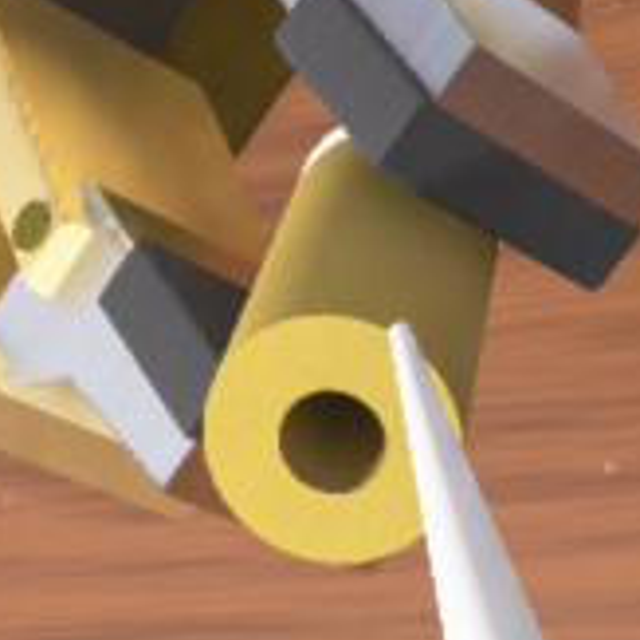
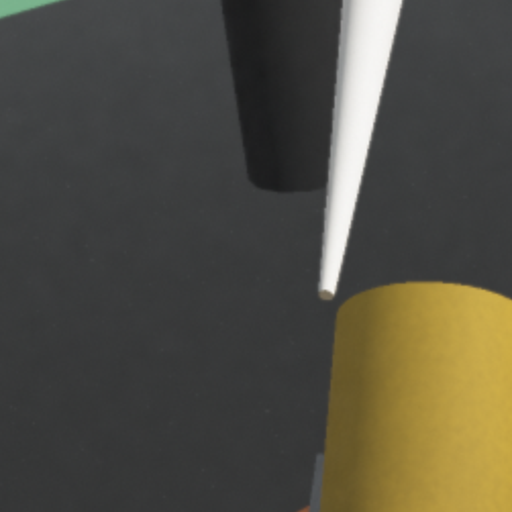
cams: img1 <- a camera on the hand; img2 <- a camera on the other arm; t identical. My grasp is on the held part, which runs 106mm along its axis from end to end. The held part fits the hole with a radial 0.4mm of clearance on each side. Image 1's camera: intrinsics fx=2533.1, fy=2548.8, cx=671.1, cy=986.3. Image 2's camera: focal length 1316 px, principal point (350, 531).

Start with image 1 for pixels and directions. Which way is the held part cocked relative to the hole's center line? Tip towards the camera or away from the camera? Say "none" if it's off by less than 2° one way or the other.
towards
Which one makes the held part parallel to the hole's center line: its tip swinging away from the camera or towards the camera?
away
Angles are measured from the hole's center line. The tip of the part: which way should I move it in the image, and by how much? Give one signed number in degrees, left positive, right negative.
-16°
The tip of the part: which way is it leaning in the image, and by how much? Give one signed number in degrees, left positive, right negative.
16°
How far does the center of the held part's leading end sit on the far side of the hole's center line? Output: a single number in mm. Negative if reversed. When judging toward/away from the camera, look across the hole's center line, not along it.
-9.9
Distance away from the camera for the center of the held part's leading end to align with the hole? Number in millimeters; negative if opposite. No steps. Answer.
+9.9
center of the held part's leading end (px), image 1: (400, 331)
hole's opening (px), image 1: (332, 442)
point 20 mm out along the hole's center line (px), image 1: (299, 557)
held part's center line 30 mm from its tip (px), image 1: (478, 589)
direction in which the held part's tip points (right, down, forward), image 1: [-0.23, -0.69, 0.69]
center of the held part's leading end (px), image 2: (326, 295)
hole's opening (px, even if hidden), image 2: (434, 325)
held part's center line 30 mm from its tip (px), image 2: (359, 79)
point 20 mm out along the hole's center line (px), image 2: (447, 132)
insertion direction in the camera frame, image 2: [-0.08, 0.97, -0.25]
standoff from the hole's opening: 2.0 mm
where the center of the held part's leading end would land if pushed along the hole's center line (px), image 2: (324, 314)
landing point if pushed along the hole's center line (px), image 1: (403, 322)
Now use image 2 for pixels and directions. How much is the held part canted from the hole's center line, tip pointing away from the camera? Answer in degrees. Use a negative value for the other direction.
-18
